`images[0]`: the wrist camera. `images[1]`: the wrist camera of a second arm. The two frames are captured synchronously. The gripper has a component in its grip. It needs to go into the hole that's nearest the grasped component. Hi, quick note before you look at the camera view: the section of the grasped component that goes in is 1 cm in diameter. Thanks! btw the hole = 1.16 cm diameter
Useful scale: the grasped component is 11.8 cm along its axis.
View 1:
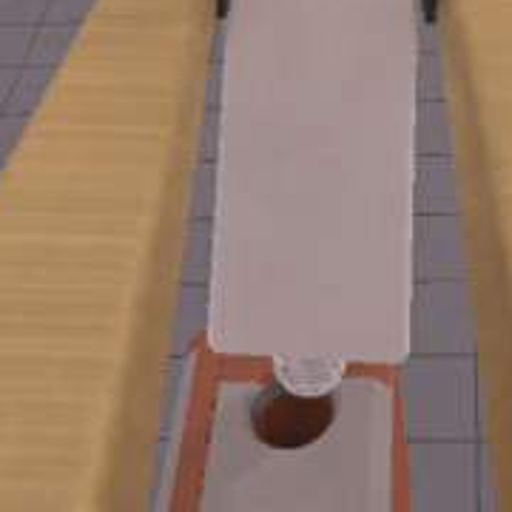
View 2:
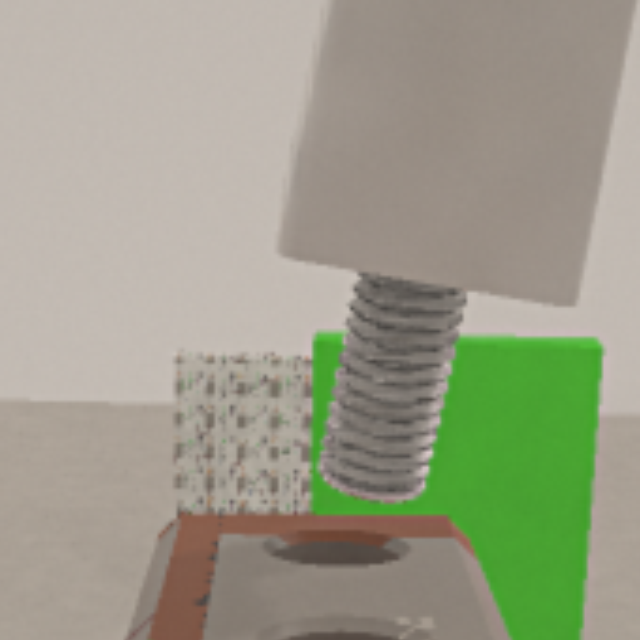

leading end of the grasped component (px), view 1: (309, 361)
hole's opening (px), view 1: (291, 405)
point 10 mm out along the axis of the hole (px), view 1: (282, 349)
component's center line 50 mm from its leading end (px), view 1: (319, 119)
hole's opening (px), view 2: (336, 547)
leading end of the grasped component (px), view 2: (370, 479)
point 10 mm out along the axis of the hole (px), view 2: (338, 436)
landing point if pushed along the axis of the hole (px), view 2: (368, 543)
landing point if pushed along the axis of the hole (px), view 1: (314, 394)
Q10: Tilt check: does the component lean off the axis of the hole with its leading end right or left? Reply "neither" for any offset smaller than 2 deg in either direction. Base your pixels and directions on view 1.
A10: left
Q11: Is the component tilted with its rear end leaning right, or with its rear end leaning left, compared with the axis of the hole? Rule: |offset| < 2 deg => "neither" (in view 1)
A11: right
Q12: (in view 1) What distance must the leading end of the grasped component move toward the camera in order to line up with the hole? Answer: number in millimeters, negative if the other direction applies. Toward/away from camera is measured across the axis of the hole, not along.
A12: 1.0
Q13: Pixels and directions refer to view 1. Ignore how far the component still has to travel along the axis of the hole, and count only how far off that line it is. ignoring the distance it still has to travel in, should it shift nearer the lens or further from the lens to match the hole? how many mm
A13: nearer the lens, 1.0 mm
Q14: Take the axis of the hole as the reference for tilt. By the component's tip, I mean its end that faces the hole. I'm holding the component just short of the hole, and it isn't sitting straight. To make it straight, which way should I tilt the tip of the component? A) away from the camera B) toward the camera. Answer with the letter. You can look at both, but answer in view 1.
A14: B
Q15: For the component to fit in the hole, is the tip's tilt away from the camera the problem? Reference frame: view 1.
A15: Yes
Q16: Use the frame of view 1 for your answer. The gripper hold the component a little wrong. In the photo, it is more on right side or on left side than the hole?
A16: Right side
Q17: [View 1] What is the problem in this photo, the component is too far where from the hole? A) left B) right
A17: B
